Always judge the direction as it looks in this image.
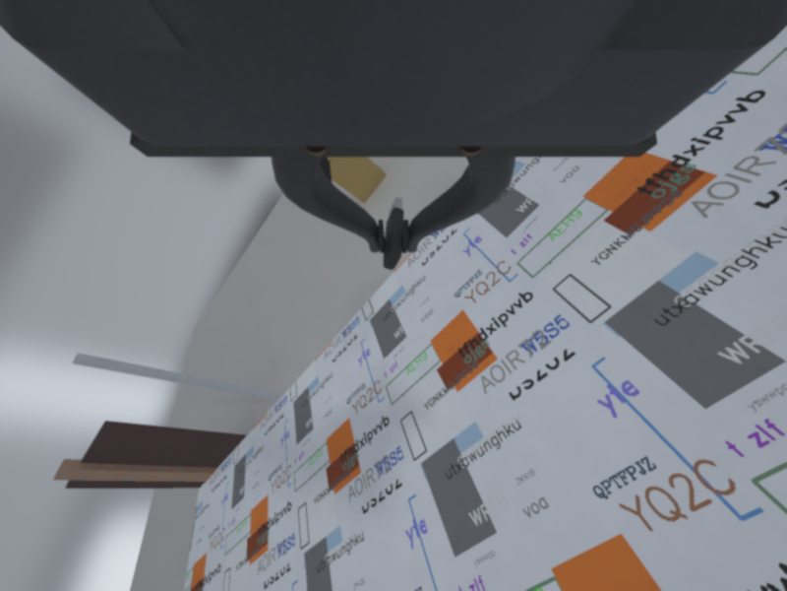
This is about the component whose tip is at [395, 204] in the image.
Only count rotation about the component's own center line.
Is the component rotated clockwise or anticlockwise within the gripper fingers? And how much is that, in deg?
clockwise, 21°
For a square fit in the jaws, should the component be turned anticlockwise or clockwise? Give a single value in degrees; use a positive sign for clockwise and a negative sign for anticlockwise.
-21
